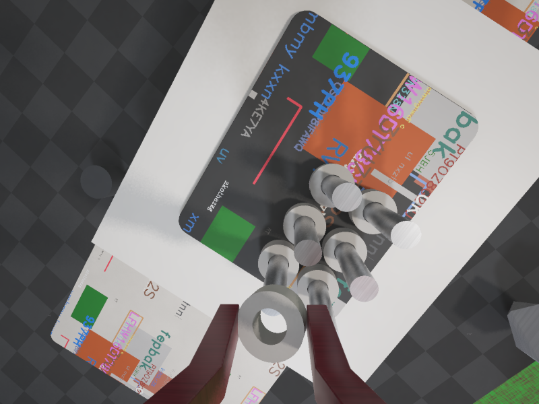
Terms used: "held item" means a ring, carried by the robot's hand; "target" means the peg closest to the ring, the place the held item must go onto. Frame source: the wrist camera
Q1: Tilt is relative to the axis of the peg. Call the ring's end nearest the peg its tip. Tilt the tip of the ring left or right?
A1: Left
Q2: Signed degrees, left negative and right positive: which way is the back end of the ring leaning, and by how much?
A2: -11°
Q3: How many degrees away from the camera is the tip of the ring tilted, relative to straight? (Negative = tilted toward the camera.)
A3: 11°
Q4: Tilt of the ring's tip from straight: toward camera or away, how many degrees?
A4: Away, 11°
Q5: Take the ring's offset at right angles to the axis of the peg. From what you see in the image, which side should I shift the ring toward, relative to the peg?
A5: The left
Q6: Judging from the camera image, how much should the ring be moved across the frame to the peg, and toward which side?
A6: 2 mm toward the left
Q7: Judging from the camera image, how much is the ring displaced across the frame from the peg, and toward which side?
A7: 2 mm toward the right
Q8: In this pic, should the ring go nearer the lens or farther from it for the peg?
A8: Farther
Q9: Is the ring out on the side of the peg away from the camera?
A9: No
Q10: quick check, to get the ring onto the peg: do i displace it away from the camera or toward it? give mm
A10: away from the camera, 2 mm
